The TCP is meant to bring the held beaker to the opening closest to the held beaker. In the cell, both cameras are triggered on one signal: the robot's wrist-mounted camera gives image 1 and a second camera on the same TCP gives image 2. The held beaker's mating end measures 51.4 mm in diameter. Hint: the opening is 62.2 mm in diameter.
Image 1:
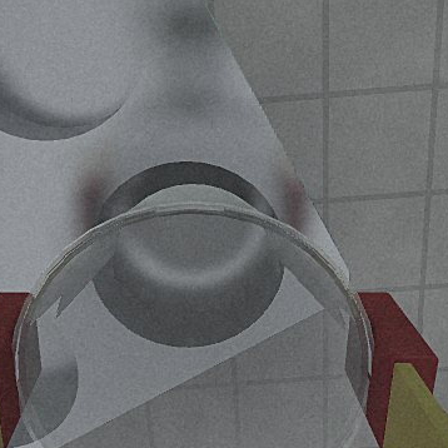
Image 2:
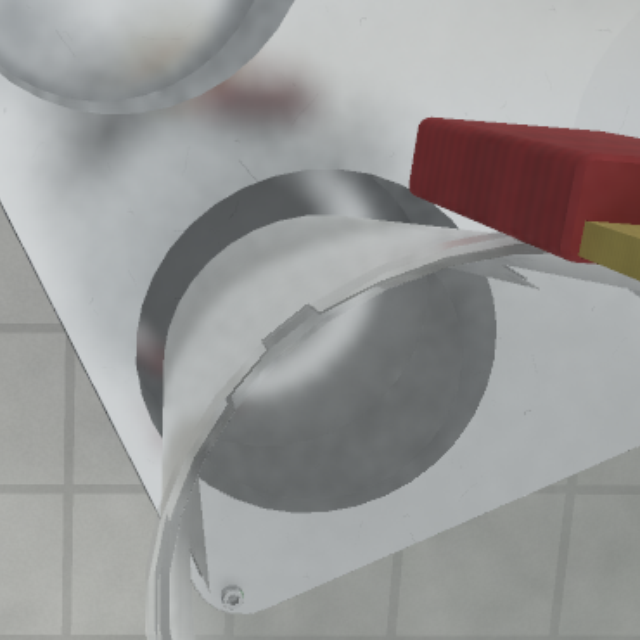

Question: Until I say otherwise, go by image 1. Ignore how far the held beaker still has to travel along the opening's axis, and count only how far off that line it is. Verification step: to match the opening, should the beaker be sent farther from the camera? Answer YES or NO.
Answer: NO
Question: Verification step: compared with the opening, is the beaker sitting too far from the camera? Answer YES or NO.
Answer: YES
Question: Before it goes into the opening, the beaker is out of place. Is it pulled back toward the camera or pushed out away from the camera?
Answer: Pushed out
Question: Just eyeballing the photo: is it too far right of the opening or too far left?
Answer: It's too far right.
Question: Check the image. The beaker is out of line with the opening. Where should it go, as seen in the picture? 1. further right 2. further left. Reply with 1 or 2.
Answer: 2
